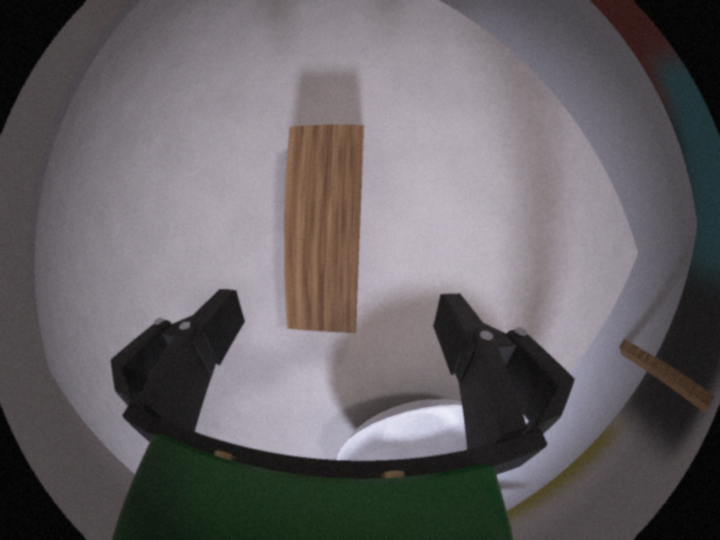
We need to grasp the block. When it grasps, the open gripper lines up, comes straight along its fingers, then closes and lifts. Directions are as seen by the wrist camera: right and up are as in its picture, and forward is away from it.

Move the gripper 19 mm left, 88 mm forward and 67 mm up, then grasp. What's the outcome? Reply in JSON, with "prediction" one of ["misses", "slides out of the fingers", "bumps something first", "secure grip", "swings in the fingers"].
{"prediction": "secure grip"}

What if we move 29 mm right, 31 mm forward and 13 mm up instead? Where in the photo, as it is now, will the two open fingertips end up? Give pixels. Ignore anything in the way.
(313, 277) and (466, 278)

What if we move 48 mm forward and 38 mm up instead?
(275, 237) and (412, 238)

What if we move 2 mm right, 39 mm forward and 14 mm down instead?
(274, 319) and (418, 322)

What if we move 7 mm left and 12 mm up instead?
(227, 281) and (421, 284)
